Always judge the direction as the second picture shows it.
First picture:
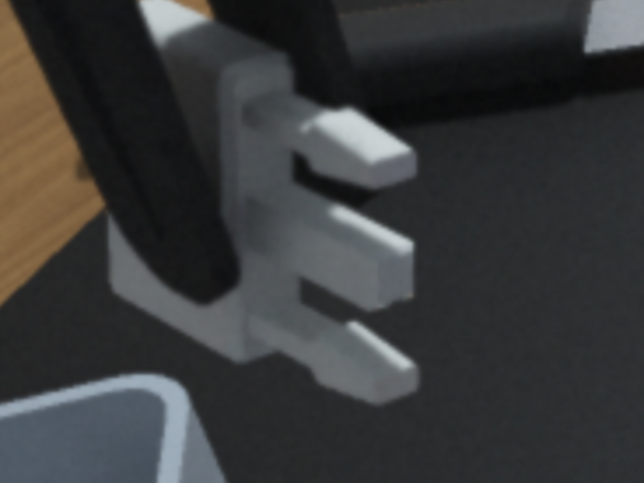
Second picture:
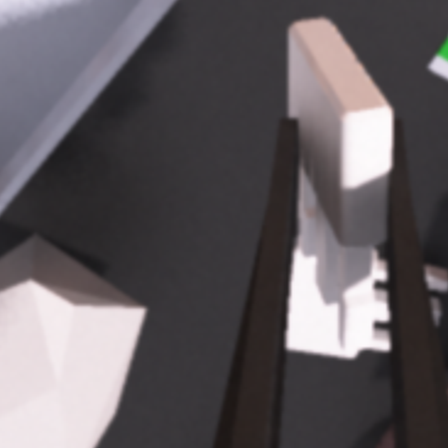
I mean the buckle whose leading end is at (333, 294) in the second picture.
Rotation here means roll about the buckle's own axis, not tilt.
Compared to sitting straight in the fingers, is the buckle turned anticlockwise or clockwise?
anticlockwise
